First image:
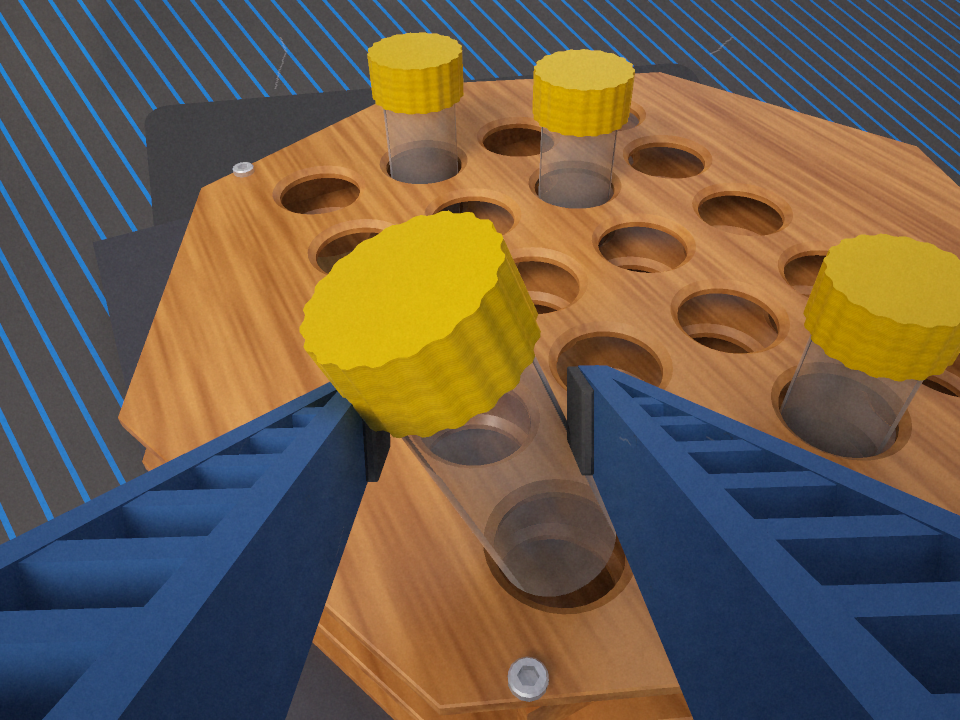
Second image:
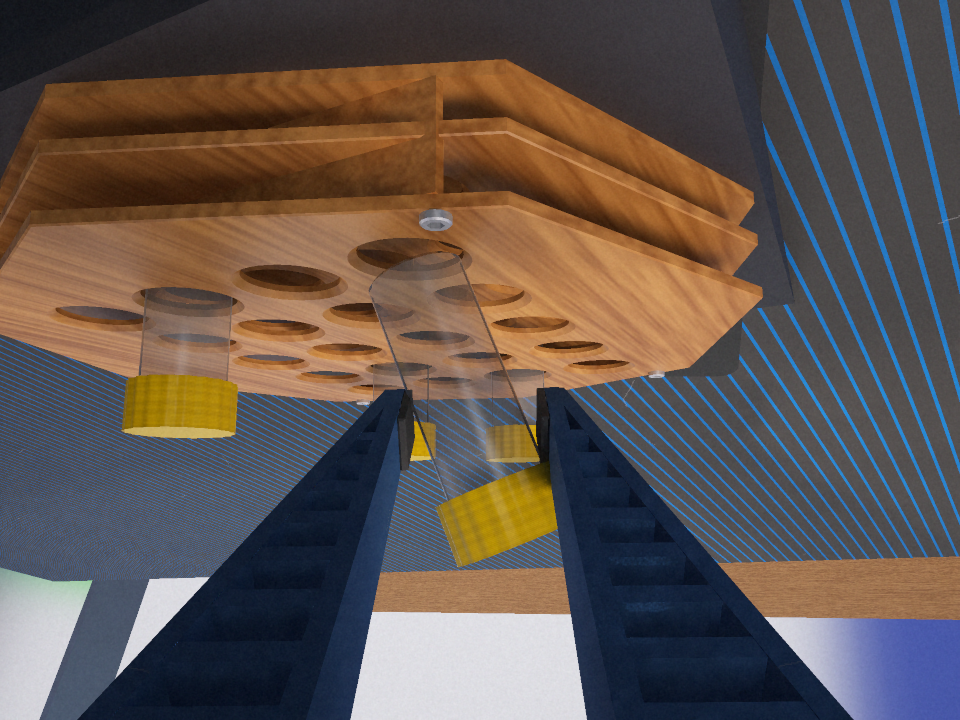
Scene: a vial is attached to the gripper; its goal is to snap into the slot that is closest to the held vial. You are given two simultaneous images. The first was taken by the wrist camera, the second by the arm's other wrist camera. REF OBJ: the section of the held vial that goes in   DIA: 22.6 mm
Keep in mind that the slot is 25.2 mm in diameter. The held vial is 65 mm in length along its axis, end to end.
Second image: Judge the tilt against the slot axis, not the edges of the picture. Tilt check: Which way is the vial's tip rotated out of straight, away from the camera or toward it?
The tip is rotated 3° away from the camera.

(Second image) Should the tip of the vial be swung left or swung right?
It should be swung right.

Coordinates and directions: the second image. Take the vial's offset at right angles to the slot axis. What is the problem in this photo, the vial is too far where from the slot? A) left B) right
B

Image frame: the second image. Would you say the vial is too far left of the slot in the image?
No

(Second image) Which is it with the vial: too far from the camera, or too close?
Too close to the camera, 2.2 mm.

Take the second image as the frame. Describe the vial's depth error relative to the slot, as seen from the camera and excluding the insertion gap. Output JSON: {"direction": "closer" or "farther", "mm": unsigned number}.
{"direction": "closer", "mm": 2.2}

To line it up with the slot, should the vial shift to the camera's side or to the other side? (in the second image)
the other side
